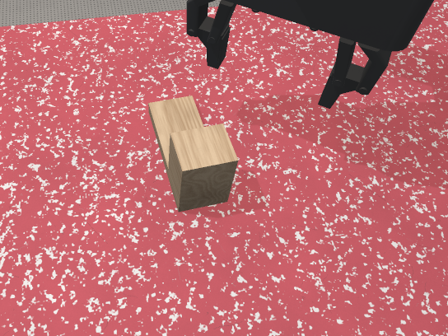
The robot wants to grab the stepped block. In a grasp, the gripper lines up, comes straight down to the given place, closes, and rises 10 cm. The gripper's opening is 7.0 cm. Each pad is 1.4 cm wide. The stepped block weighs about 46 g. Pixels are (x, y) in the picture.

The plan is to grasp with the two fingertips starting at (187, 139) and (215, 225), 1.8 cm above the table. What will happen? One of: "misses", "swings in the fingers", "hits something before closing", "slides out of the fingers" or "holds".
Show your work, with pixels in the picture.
Way in: clear.
The fingers overlap it by 3.3 cm from their tips.
Width at the pads: 2.9 cm
Once gripped, the pads press on it head-on.
Weight: about 46 g
Center of mass: (193, 157), 1.4 cm horizontally from the middle of where it's gripped
The pads can hold that.
Answer: holds
